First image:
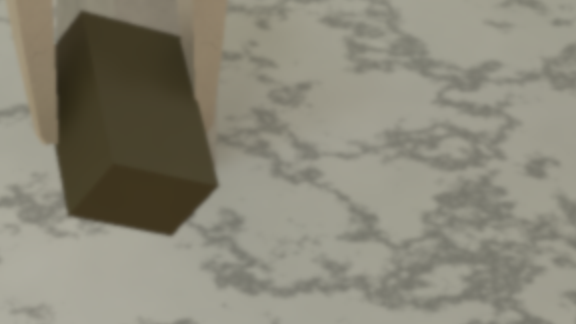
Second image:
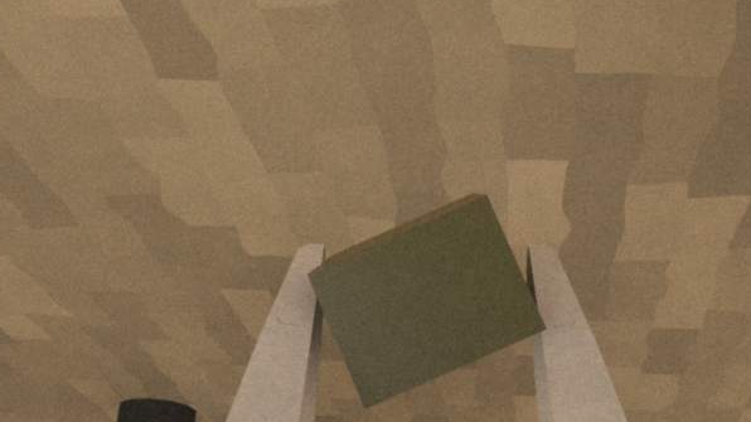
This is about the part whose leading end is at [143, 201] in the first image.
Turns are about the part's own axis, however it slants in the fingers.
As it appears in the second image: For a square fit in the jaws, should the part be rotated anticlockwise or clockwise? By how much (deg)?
clockwise, 24 degrees
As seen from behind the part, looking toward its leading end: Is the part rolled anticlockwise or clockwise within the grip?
anticlockwise
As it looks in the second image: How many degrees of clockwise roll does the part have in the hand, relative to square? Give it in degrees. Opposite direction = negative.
-24
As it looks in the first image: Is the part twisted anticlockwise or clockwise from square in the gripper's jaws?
clockwise
